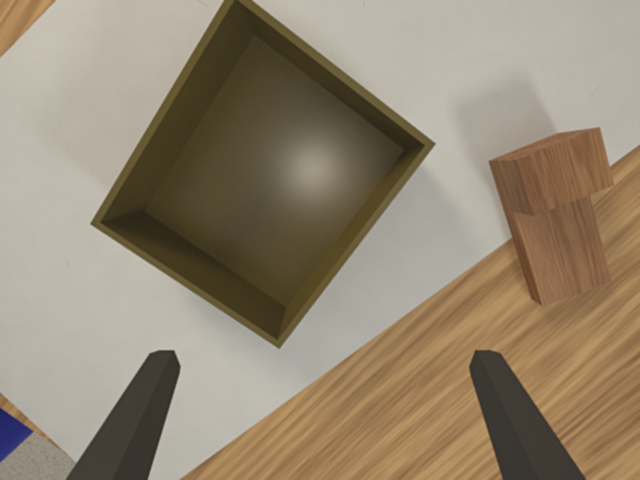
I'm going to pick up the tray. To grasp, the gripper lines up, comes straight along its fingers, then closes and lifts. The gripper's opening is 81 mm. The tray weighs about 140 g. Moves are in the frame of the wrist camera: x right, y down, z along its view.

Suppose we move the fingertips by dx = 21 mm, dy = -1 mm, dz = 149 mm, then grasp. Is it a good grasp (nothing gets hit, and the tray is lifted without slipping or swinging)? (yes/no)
no

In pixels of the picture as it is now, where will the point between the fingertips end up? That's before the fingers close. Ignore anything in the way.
[352, 286]
